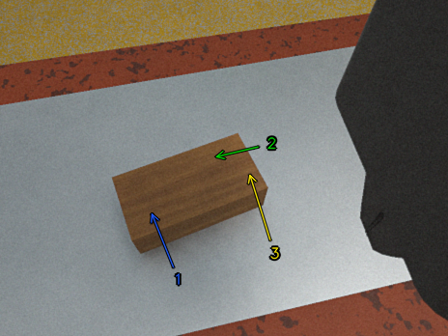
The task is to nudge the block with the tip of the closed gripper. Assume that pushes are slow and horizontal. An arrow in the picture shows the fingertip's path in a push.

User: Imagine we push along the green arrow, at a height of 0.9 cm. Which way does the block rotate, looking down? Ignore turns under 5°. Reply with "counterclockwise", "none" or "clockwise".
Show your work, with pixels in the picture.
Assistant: The push goes from (258, 146) to (216, 156).
In the picture, it goes mostly left.
The center of mass is at (190, 191). Projected to the push's height, it's at (191, 195).
The push's line passes above the center of mass.
Pushing left, above the center of mass, turns it counterclockwise.
Answer: counterclockwise
